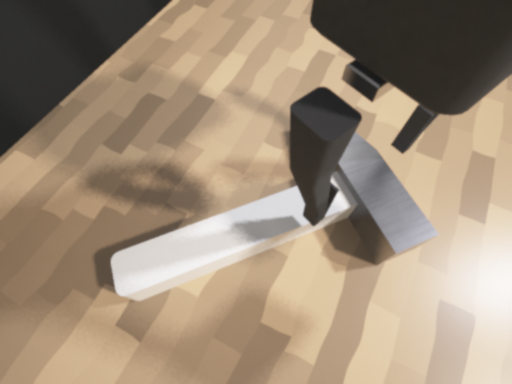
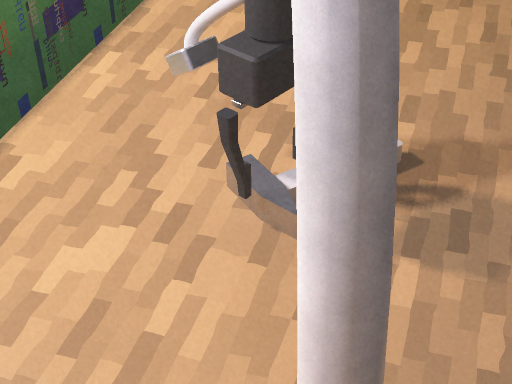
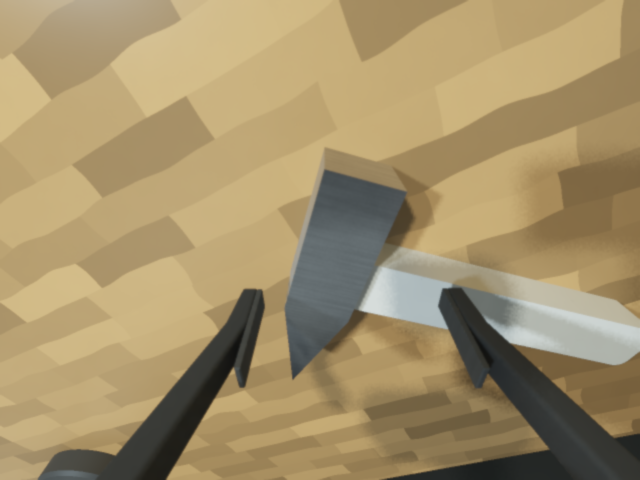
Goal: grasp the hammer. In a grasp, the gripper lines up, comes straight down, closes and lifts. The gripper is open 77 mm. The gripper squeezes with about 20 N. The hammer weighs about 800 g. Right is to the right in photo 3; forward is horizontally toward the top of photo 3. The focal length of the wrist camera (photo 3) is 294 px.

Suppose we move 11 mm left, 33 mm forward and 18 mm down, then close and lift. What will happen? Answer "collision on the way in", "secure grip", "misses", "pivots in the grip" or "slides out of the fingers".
pivots in the grip

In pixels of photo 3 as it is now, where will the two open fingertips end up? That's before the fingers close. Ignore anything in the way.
(239, 212) and (416, 209)

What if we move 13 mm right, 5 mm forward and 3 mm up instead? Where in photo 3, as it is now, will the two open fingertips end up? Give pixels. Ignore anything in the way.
(292, 293) and (475, 292)

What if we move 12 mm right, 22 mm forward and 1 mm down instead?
(289, 255) and (481, 253)
